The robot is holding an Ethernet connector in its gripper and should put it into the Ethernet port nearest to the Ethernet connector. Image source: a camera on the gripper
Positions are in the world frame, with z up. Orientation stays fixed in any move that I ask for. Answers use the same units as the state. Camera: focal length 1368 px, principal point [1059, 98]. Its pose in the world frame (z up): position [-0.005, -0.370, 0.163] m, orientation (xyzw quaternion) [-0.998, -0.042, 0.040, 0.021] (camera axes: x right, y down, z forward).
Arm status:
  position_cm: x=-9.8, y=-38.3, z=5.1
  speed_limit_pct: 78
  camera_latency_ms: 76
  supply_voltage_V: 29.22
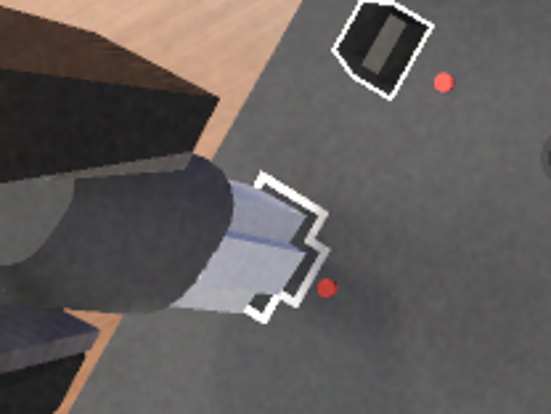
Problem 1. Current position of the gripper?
x=-9.8, y=-38.3, z=5.1
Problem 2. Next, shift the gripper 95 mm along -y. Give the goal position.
x=-9.8, y=-47.8, z=5.1
